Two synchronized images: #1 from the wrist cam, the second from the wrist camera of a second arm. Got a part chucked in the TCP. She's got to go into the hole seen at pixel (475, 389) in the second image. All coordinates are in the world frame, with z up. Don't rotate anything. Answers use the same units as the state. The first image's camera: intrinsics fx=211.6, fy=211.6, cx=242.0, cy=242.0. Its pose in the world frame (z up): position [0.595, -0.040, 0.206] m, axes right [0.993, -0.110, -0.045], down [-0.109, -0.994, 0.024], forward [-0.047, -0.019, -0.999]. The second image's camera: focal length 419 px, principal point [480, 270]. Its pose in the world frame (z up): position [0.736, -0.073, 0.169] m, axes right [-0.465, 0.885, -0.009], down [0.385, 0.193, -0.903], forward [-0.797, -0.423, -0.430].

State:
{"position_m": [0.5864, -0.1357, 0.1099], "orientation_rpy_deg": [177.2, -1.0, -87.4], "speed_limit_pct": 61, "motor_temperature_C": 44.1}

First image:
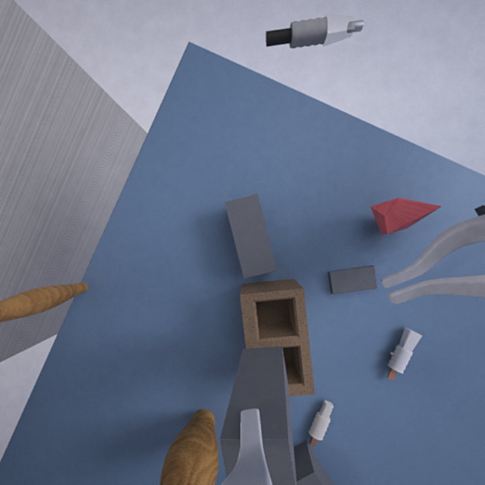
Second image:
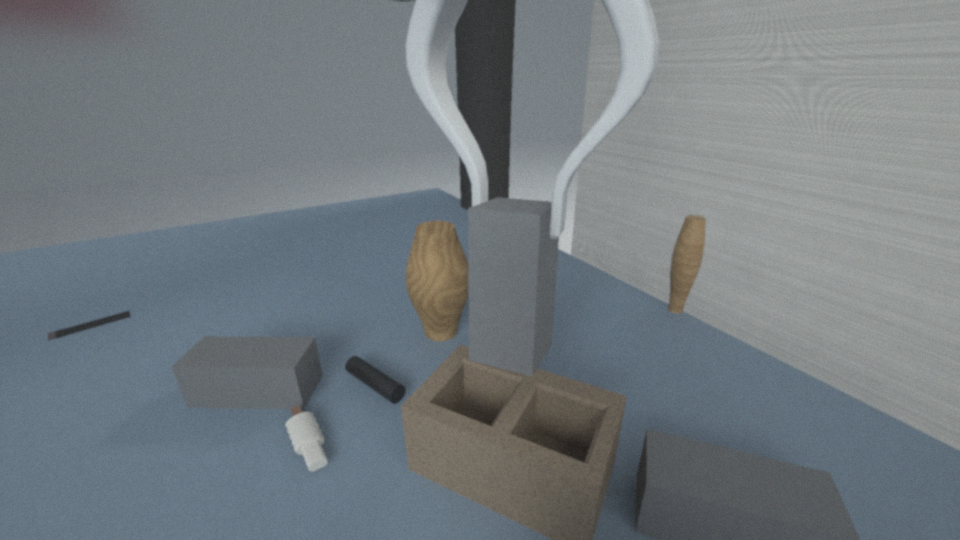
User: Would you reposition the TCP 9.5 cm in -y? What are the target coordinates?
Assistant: [0.5864, -0.2307, 0.1099]

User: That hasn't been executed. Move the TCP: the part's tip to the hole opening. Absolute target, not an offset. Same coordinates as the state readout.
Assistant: [0.5989, -0.1475, 0.0941]
